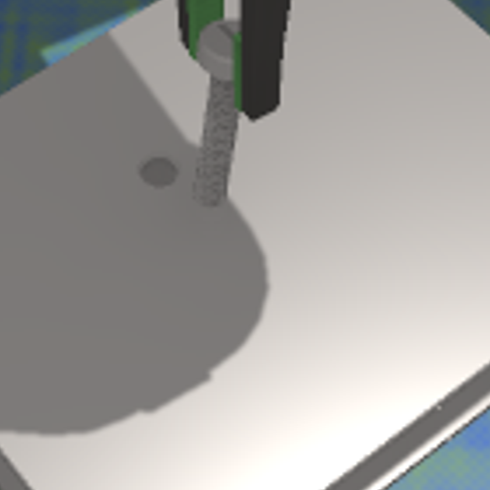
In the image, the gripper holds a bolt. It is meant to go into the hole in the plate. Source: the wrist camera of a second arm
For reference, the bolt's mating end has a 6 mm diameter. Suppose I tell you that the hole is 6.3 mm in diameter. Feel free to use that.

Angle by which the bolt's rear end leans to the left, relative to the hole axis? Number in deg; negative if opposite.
-5
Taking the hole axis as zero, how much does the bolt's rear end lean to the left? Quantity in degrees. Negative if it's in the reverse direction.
-5
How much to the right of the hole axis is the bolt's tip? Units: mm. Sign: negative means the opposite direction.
9.0
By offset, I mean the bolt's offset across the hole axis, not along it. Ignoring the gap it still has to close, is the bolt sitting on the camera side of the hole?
Yes
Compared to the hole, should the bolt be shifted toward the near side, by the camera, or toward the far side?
Toward the far side, 6.3 mm.
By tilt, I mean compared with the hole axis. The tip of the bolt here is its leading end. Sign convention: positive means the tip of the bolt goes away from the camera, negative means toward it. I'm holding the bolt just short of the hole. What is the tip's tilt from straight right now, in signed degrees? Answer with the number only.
-12
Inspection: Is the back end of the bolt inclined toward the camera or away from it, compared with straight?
The back end is inclined 12° away from the camera.
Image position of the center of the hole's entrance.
(159, 169)
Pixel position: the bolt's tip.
(209, 196)
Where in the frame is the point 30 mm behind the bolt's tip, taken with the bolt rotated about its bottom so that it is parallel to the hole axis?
(212, 96)
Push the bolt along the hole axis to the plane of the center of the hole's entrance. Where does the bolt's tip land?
(209, 198)
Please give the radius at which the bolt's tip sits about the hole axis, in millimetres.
11.0 mm
